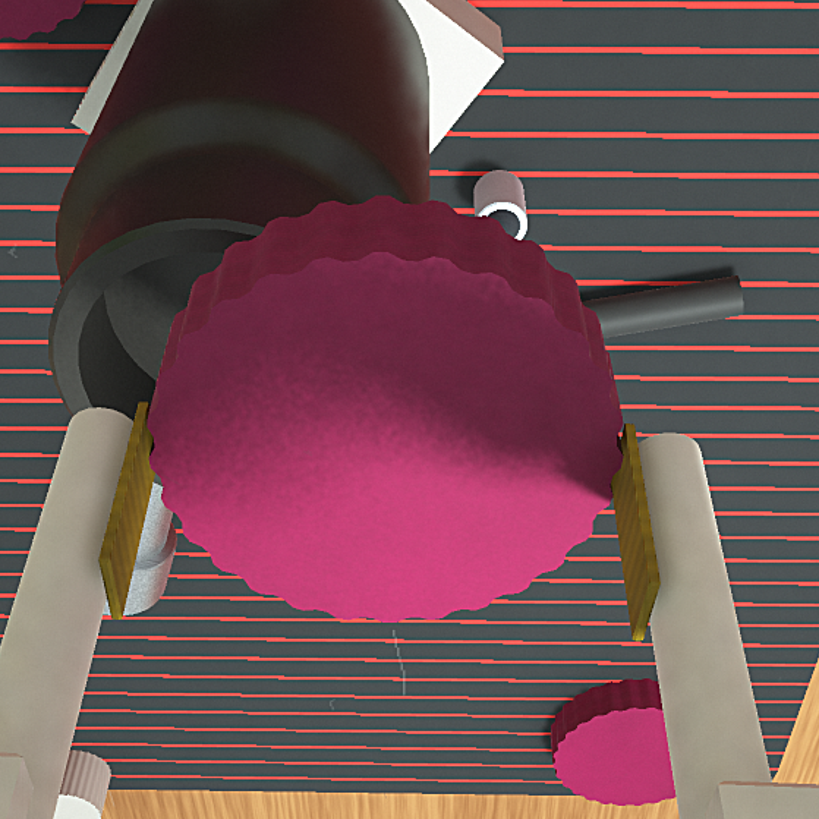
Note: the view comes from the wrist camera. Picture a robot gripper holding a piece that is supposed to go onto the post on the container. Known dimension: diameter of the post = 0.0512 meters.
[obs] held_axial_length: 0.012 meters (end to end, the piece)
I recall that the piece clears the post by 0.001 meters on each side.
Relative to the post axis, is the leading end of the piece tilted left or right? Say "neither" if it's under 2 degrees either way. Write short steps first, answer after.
Leading end at [387, 400]
10 mm back along its center line: [386, 449]
If it were straight, that would be at [385, 449]
The difference has a component of 0.8 px right
At about 8.11 px/mm, that's 0.8 / 8.11 = 0.1 mm
Its back end leans asin(0.1 / 10) = 1° that way, so its leading end points left
Answer: neither
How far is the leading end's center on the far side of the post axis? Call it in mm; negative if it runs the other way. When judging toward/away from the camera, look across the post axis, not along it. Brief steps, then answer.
Leading end at [387, 400], post at [221, 377]
Gap along the axis ≈ 20.1 mm
Pushed straight on, it lands at [391, 314]
Its miss has a component of 87.3 px closer to the camera
Scale that way ≈ 5.71 px/mm
Offset = 87.3 / 5.71 = 15.3 mm
Answer: -15.3
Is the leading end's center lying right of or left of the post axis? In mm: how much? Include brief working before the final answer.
Leading end at [387, 400], post at [221, 377]
Gap along the axis ≈ 20.1 mm
Pushed straight on, it lands at [391, 314]
Its miss has a component of 159.5 px right
Scale that way ≈ 6.95 px/mm
Offset = 159.5 / 6.95 = 22.9 mm
Answer: right, 22.9 mm
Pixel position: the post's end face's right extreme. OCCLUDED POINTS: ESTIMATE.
[384, 401]
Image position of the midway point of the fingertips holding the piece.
[386, 442]
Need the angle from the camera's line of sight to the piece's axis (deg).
37 degrees
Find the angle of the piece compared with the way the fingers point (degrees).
5 degrees
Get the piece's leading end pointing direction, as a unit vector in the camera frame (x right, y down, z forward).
[0.00, -0.68, 0.74]
